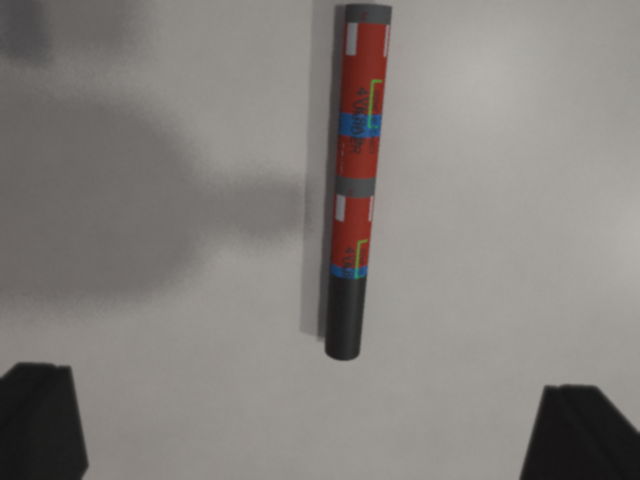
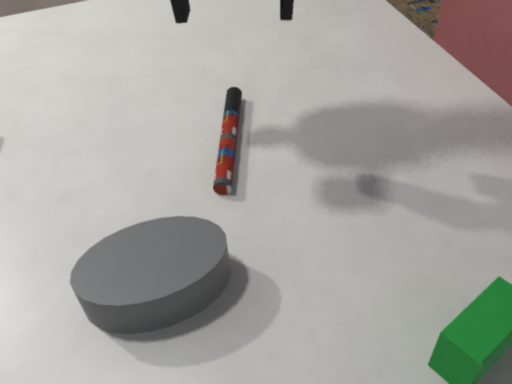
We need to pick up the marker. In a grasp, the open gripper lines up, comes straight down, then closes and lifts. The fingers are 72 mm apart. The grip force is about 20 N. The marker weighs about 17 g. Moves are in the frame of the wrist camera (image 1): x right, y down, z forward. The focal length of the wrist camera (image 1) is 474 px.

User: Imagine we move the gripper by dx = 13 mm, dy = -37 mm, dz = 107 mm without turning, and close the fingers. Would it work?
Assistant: No.

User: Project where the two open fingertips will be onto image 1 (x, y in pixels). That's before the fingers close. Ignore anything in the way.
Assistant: (256, 216) and (442, 224)
